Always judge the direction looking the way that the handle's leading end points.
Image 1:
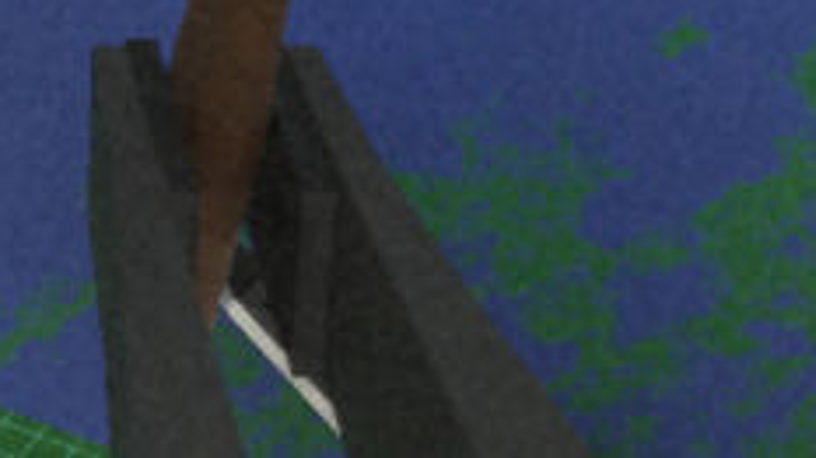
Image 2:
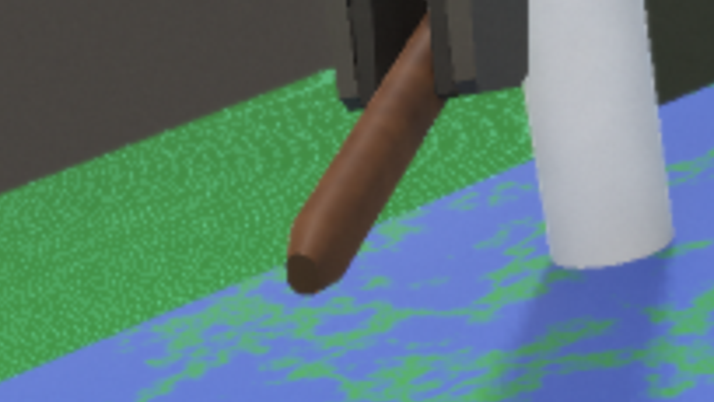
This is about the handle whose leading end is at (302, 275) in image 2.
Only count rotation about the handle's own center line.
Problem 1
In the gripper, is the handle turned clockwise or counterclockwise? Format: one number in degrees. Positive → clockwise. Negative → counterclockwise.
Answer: -16
